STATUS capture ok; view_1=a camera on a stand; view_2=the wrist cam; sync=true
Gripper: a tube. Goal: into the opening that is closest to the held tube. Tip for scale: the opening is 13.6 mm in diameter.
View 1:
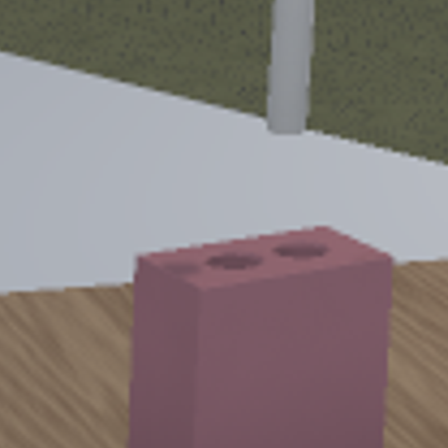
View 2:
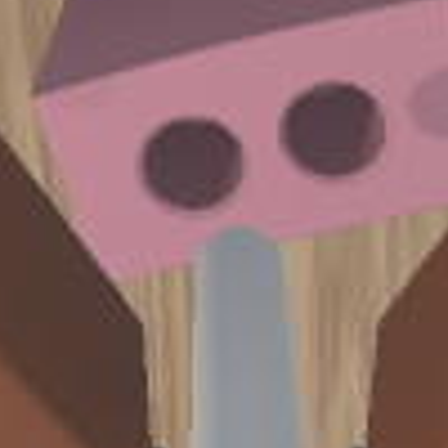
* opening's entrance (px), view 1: (298, 248)
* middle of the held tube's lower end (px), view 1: (285, 130)
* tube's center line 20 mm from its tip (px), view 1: (291, 51)
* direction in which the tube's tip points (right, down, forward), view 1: [-0.09, 0.98, 0.18]
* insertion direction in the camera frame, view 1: [-0.06, 0.99, 0.15]
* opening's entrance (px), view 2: (193, 167)
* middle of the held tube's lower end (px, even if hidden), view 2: (238, 261)
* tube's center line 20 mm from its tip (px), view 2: (242, 340)
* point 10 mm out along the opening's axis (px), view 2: (194, 195)
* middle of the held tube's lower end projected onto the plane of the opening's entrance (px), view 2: (231, 166)
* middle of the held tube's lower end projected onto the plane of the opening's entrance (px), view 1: (280, 250)
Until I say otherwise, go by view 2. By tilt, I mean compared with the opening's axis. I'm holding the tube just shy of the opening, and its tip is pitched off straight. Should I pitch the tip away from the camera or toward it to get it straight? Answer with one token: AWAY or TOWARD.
TOWARD
